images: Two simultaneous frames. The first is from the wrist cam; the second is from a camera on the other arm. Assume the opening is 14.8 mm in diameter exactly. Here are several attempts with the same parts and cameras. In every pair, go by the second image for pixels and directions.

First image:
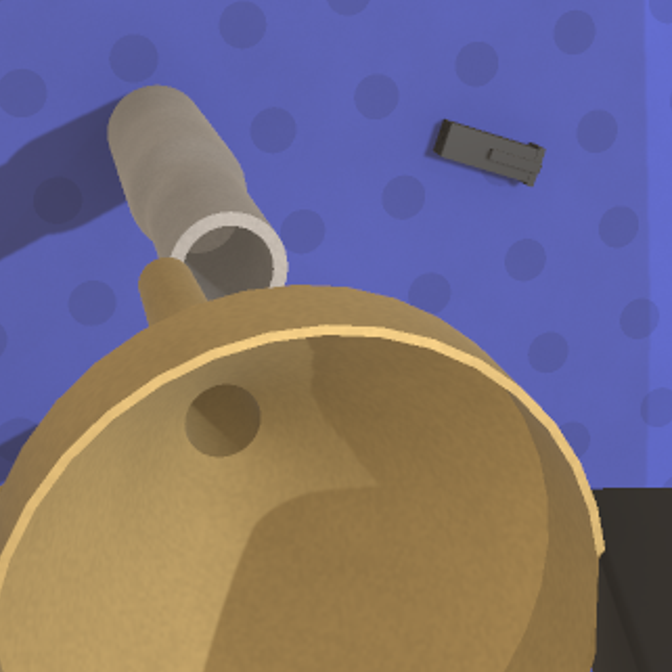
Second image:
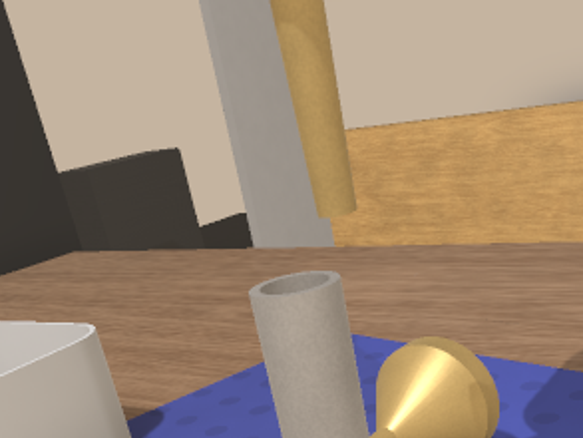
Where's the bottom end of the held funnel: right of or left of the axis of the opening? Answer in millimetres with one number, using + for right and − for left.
11
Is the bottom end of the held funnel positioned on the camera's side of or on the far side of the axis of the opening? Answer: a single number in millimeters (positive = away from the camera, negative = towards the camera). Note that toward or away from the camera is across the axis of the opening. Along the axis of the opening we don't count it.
2
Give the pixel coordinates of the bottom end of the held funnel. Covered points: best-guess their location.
(337, 212)

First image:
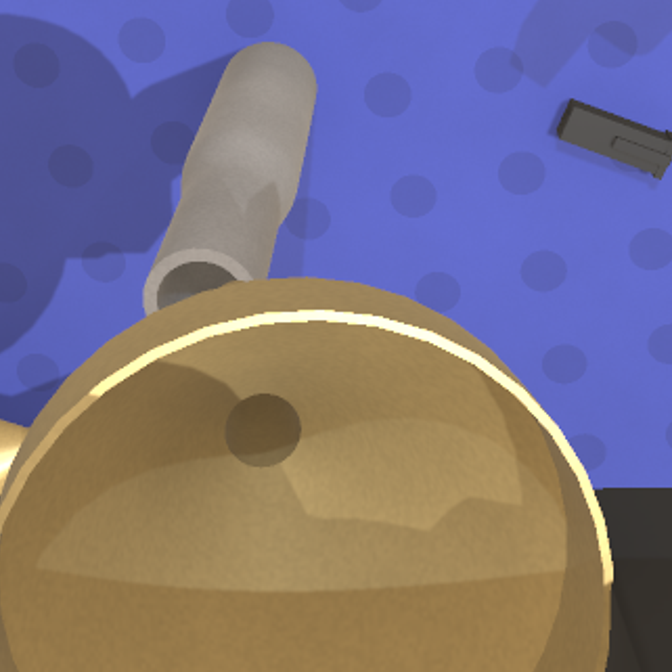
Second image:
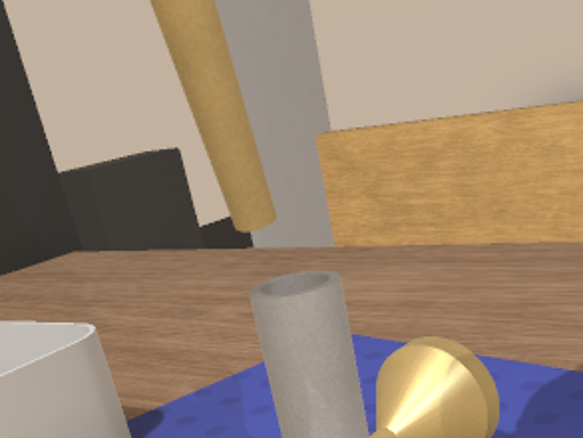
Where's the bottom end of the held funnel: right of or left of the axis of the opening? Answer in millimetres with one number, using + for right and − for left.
-5
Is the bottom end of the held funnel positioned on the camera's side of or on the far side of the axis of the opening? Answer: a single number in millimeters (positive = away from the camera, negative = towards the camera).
-10
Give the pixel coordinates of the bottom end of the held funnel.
(255, 220)

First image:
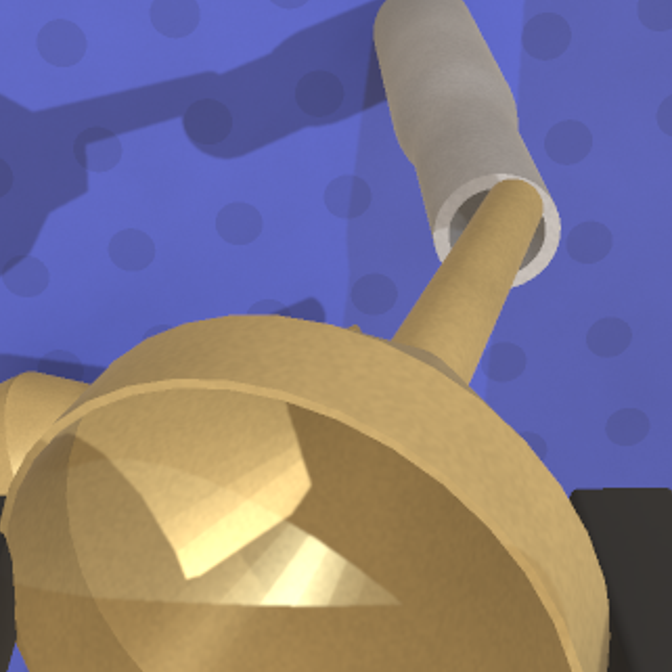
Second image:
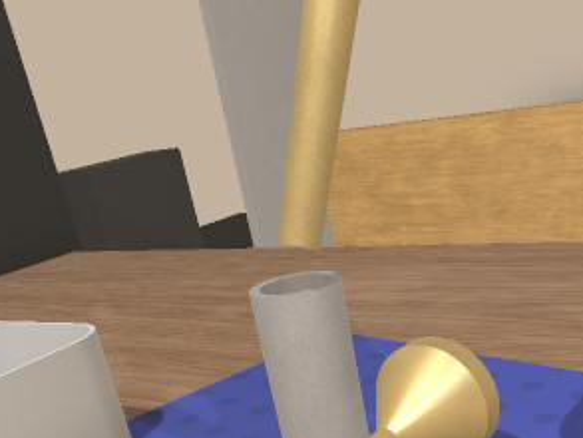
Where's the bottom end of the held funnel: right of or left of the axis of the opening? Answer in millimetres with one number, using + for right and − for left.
2
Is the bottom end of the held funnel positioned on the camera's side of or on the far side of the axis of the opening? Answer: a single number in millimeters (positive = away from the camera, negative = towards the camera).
-8
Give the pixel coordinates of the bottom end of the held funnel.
(299, 247)

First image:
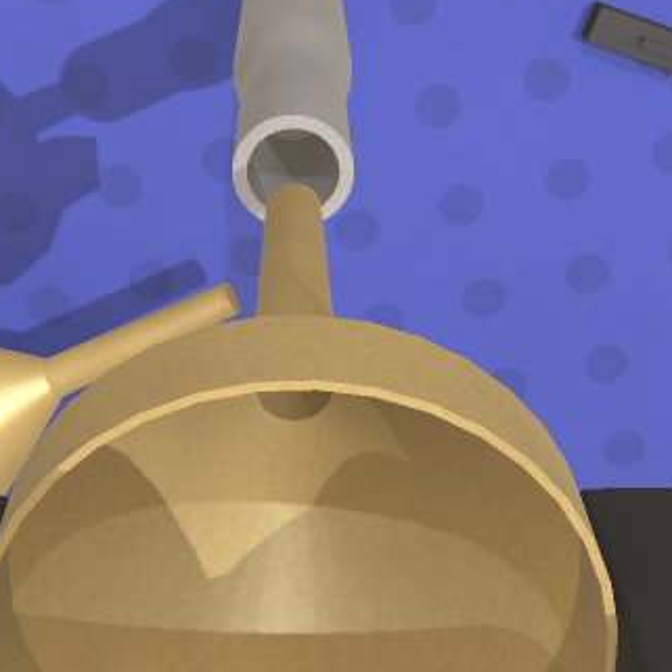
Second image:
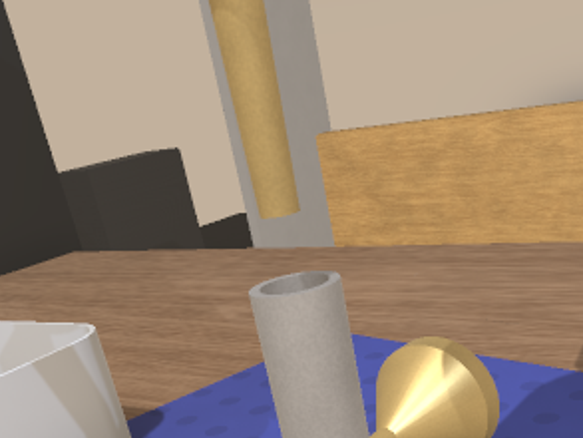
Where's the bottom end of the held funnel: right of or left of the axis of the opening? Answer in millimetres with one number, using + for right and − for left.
0
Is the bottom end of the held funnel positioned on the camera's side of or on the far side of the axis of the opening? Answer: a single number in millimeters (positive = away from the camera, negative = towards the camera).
0
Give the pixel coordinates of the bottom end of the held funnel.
(280, 213)

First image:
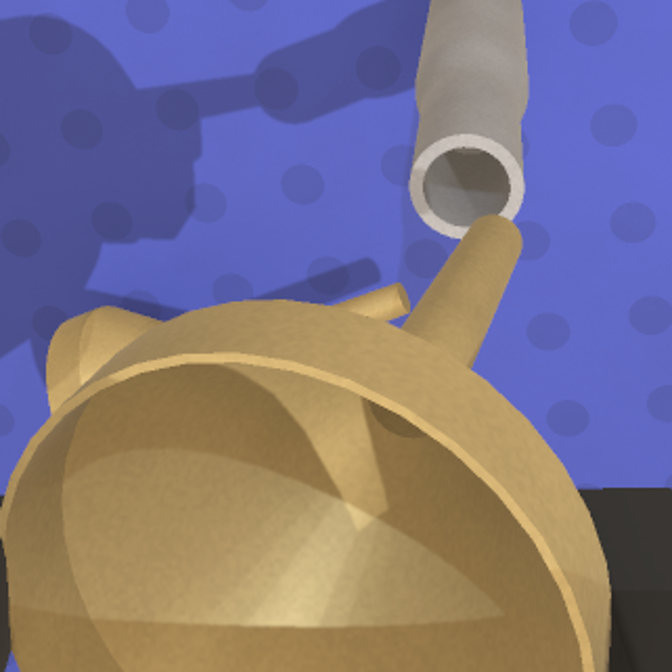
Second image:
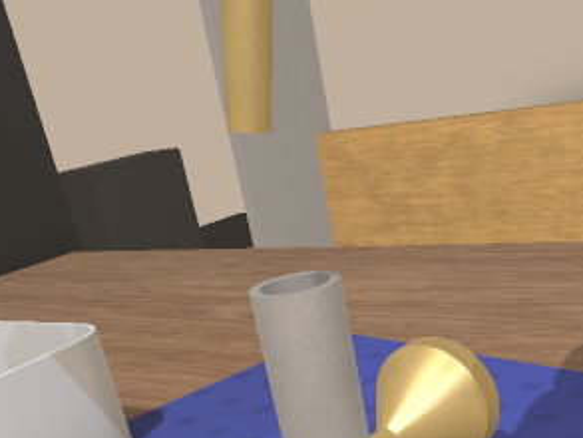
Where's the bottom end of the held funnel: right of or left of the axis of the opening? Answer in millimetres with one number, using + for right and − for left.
-3
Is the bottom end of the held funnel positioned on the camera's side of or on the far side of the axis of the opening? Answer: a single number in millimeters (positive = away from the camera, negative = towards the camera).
-6
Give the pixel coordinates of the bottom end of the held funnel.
(249, 132)

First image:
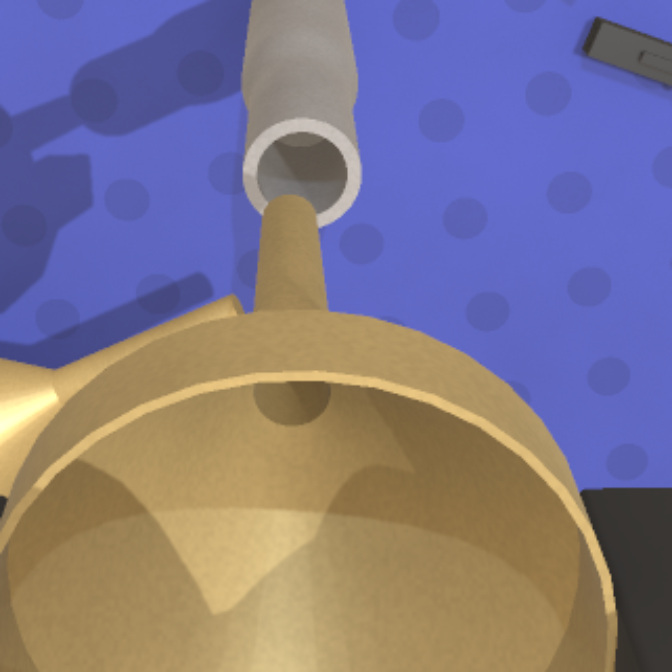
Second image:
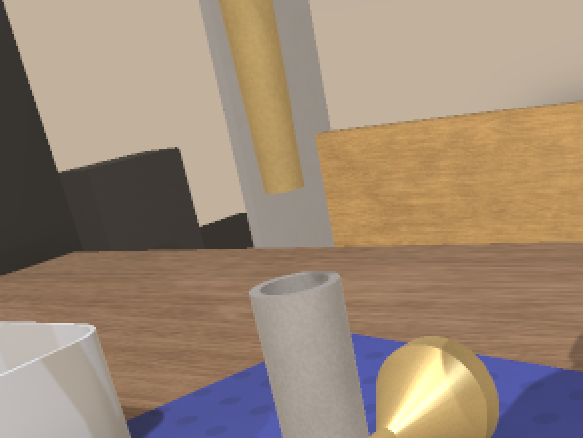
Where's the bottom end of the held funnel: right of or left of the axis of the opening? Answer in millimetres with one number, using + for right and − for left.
2
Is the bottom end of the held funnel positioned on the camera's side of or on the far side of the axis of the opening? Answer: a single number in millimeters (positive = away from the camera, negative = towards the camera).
1
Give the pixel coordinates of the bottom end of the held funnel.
(284, 189)
